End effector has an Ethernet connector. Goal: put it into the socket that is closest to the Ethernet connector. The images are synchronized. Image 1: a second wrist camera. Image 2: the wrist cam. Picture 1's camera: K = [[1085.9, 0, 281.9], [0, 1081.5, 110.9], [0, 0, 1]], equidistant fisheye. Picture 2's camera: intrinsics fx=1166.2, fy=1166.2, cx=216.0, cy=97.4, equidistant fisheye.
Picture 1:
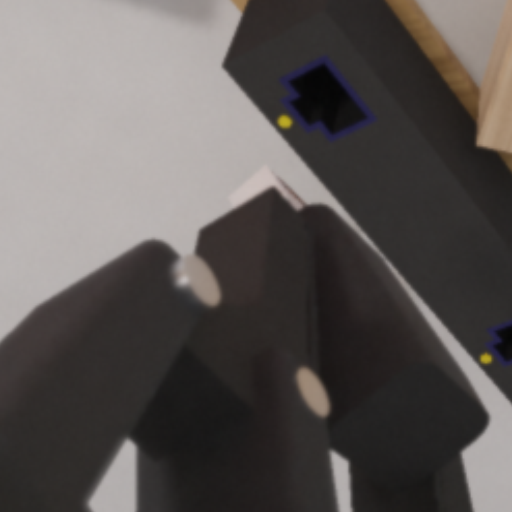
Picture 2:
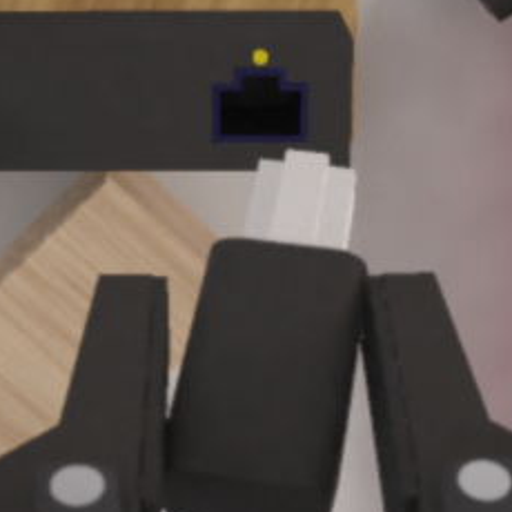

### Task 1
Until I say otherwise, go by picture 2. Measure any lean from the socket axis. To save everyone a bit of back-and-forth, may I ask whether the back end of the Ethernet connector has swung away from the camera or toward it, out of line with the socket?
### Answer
Away
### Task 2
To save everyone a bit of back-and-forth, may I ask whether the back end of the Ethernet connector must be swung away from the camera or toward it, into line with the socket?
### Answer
Toward
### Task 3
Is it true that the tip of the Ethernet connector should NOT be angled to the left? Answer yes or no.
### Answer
no
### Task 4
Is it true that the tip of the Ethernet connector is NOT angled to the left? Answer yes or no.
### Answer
yes
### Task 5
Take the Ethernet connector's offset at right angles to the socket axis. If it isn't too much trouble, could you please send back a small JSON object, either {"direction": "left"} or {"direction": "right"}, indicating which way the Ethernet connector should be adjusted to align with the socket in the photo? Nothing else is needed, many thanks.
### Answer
{"direction": "left"}
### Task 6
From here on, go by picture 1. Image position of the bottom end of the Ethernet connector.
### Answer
(272, 204)
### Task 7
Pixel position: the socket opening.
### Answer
(328, 99)
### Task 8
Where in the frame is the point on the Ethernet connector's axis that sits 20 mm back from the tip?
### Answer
(326, 293)
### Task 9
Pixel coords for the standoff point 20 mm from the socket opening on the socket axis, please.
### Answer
(307, 182)
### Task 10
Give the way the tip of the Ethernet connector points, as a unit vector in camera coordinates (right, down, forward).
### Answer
[-0.33, -0.46, 0.82]
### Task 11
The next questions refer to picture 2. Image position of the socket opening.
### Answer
(259, 113)
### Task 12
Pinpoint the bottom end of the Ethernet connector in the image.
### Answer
(307, 181)
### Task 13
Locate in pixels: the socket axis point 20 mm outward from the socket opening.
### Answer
(265, 158)
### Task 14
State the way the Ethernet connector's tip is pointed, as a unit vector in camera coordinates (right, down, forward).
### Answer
[0.19, -0.70, 0.69]
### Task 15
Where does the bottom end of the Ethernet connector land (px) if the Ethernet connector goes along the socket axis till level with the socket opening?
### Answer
(292, 110)
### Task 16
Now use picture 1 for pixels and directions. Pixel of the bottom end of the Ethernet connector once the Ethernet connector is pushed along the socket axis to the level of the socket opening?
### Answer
(308, 78)
